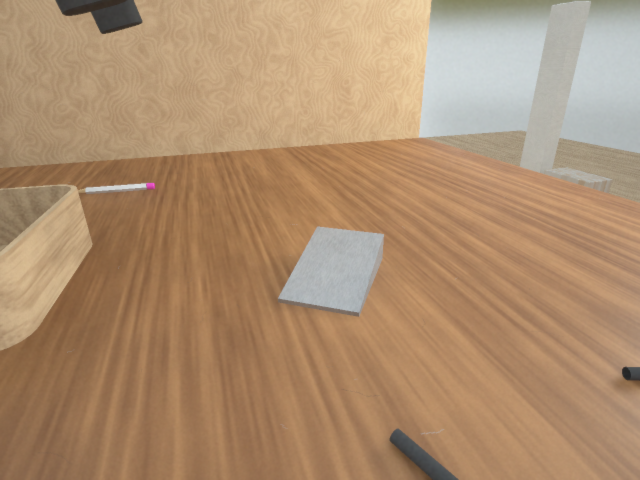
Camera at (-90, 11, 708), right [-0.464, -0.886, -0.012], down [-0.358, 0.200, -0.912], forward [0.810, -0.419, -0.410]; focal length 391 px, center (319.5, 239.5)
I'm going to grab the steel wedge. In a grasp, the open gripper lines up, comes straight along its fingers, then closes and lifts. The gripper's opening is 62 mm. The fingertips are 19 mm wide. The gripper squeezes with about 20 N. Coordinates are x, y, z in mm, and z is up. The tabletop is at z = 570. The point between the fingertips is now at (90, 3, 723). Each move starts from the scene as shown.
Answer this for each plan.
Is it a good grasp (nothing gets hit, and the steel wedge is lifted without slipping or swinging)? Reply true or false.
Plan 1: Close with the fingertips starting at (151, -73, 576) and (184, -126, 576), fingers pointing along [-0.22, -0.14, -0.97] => false
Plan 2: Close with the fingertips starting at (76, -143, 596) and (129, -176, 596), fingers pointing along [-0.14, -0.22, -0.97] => false
